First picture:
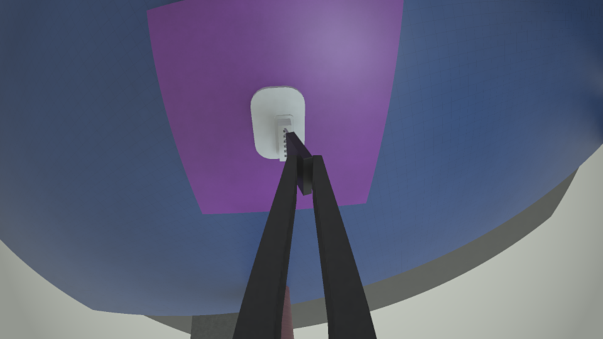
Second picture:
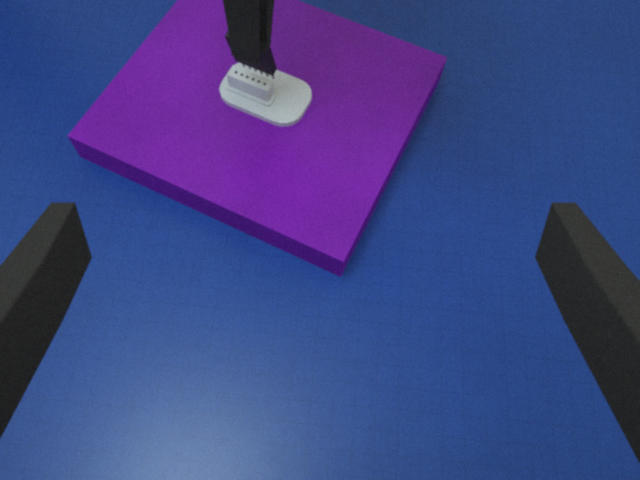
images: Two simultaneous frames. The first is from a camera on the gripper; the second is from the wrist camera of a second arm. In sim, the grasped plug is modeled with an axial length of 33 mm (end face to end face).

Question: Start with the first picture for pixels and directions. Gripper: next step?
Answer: Tilt the grasped plug's back end 15.2° left, pivoting on its tip. Move the grasped plug 5.8 mm away from the camera. Then guide it straight in.
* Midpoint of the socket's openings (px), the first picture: x=285, y=144
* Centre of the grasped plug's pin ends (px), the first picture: x=285, y=142
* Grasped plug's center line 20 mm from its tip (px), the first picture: x=298, y=162
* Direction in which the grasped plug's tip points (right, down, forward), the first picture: [-0.37, -0.57, 0.73]
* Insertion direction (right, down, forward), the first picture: [-0.11, -0.62, 0.78]
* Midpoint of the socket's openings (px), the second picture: x=250, y=77
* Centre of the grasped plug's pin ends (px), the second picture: x=258, y=72
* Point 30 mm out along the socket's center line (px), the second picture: x=246, y=37
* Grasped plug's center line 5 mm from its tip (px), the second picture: x=257, y=67
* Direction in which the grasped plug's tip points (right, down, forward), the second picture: [0.08, 0.19, 0.98]
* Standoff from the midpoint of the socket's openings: 7.5 mm
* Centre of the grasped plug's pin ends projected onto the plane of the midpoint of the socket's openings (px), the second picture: x=259, y=81
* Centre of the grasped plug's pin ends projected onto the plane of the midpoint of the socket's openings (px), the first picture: x=285, y=135
